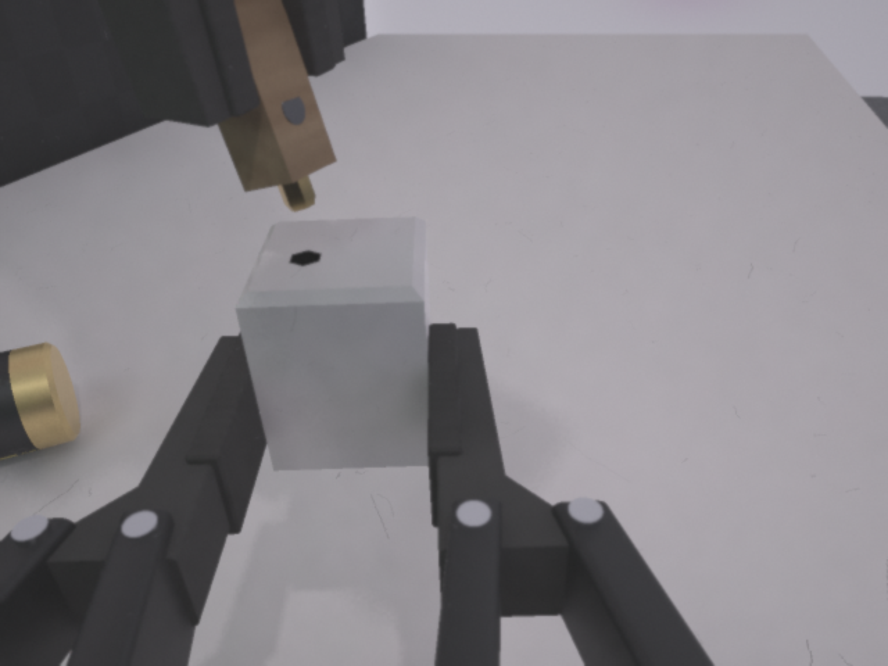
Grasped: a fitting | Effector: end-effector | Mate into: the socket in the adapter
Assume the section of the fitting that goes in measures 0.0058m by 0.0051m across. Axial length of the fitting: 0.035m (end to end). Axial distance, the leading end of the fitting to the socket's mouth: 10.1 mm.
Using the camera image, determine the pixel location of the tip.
(303, 207)
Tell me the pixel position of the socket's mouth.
(305, 258)
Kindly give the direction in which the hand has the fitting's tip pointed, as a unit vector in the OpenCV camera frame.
[0.28, 0.88, 0.39]
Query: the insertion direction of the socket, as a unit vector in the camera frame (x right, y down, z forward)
[0.04, 0.82, 0.56]
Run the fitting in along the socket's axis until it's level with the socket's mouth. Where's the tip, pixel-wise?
(311, 258)
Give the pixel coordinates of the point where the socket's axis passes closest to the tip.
(297, 207)
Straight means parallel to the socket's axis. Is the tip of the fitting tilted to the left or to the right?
The tip is tilted to the right.
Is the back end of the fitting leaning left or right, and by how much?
Left, 11.5°
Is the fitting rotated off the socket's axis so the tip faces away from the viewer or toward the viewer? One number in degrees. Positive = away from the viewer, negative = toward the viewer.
-13.3
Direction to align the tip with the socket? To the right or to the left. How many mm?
1 mm left
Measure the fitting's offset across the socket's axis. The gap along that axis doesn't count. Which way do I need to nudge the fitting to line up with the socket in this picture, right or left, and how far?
Left, 1 mm
